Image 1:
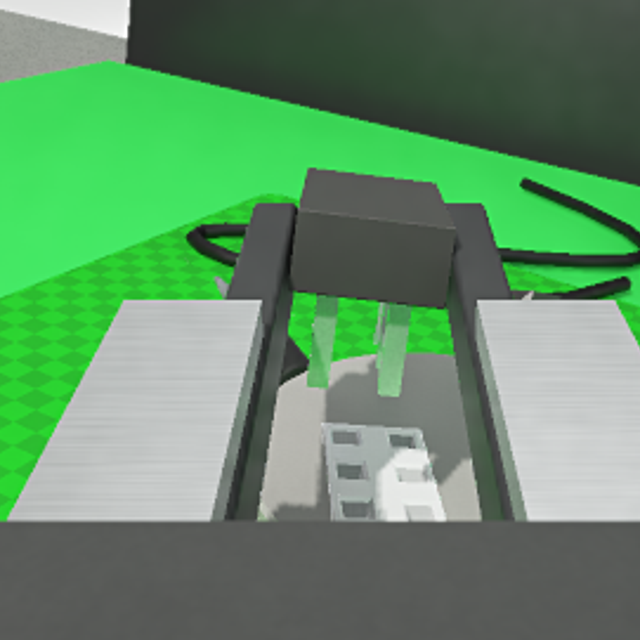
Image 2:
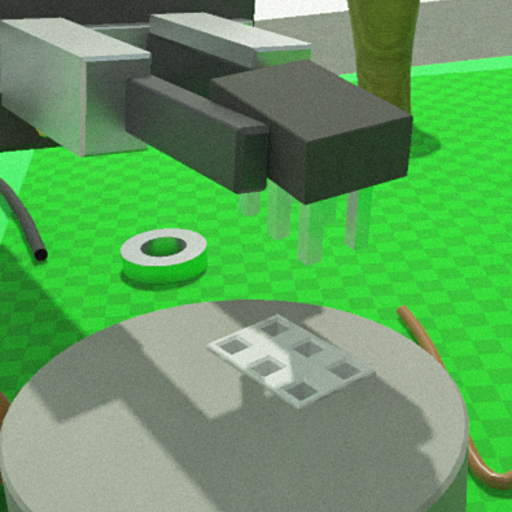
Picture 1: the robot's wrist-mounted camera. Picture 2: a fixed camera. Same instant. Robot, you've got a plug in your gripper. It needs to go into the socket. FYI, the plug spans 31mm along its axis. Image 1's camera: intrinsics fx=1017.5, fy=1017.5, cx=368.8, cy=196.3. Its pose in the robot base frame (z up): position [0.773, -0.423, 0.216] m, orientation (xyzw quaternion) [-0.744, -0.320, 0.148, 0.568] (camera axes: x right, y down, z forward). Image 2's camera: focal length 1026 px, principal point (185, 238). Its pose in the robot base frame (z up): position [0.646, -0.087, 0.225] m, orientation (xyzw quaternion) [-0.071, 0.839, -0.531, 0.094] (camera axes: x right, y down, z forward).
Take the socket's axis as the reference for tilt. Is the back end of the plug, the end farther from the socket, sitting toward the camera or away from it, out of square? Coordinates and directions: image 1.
Away from it
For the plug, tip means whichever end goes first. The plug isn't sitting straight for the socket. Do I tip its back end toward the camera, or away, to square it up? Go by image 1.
Toward
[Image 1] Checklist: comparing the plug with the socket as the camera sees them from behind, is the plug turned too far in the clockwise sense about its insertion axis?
Yes
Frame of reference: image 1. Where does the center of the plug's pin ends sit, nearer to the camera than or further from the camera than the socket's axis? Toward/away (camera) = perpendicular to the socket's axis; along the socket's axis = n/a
Nearer
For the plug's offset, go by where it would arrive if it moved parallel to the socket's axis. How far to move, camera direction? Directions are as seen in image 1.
8 mm away from the camera.
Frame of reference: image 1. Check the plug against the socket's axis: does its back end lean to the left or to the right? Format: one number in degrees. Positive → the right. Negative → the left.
-1
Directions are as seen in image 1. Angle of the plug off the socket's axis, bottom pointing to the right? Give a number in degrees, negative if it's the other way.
+1
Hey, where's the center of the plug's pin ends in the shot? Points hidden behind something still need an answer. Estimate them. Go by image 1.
(352, 361)
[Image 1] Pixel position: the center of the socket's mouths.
(381, 470)
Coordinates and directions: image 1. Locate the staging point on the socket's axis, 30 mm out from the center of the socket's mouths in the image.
(404, 332)
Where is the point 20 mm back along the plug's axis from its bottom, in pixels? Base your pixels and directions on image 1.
(366, 255)
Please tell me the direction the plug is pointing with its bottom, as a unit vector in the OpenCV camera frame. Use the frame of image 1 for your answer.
[-0.13, 0.97, 0.20]
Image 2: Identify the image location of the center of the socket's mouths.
(288, 356)
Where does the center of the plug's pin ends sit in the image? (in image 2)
(301, 227)
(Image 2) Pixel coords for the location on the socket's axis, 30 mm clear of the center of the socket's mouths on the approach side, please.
(282, 233)
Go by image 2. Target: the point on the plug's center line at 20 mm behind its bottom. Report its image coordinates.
(305, 145)
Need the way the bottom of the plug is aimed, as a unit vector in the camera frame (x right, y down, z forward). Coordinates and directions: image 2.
[0.01, 0.86, 0.50]
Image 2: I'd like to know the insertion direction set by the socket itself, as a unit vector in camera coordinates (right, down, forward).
[0.08, 0.90, 0.42]
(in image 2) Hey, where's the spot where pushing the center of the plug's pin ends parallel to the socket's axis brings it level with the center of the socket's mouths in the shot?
(305, 331)
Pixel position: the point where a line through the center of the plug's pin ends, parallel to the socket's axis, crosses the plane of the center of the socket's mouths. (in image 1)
(333, 485)
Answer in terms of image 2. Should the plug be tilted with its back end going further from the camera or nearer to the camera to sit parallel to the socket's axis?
Further
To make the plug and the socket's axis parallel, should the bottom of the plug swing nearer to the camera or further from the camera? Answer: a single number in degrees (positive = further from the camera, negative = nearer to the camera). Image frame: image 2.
-5
